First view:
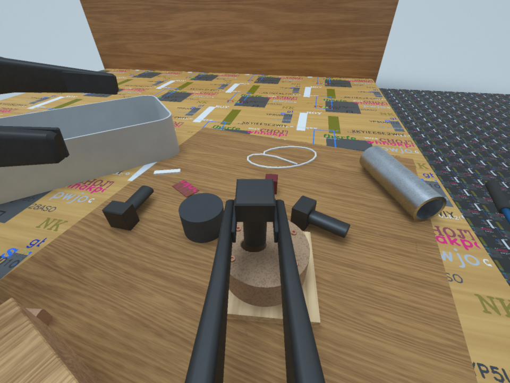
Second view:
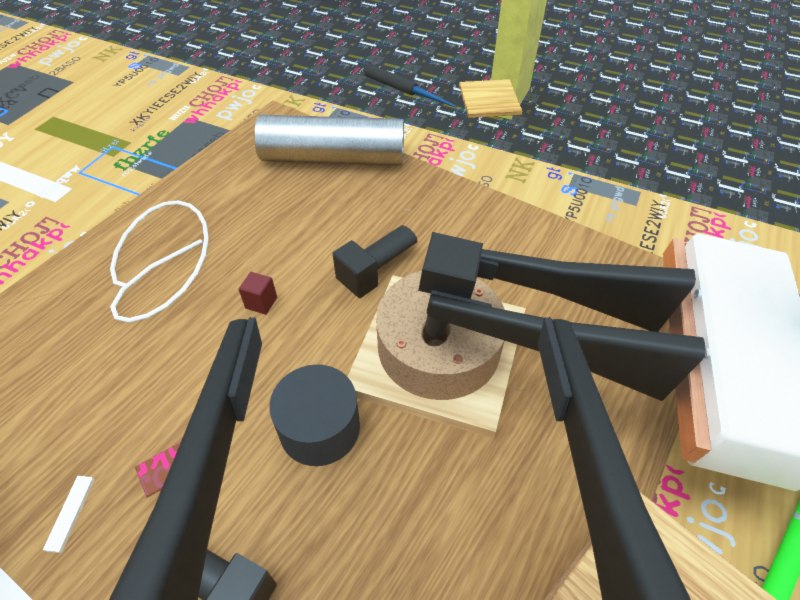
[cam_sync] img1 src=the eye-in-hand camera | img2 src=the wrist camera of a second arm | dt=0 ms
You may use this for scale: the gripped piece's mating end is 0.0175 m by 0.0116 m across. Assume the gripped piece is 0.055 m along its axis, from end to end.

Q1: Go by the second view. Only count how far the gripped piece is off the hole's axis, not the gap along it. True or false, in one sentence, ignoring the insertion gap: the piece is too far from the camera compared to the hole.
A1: True, it is too far from the camera.
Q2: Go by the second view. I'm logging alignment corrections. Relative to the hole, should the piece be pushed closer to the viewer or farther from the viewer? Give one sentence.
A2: It should be pushed closer to the viewer.
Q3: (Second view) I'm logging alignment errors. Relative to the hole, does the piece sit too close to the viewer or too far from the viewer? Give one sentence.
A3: It sits too far from the viewer.
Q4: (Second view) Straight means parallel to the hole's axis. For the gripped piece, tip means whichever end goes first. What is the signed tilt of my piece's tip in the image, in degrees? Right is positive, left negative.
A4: -5.6°
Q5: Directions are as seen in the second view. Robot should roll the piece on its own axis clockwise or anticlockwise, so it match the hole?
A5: clockwise
